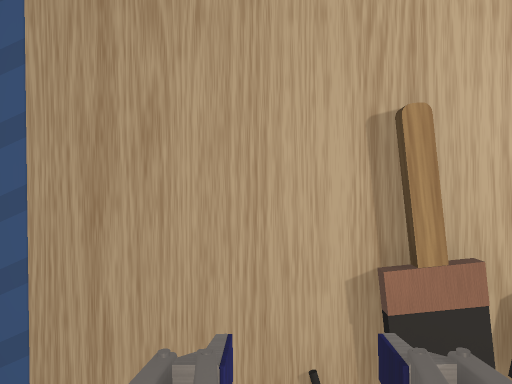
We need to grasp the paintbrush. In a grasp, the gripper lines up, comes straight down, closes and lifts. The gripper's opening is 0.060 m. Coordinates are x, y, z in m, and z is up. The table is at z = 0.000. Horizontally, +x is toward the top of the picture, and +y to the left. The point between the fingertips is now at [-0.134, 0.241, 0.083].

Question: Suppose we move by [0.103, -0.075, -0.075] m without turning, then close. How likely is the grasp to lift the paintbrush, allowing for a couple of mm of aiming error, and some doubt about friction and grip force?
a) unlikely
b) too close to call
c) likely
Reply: c
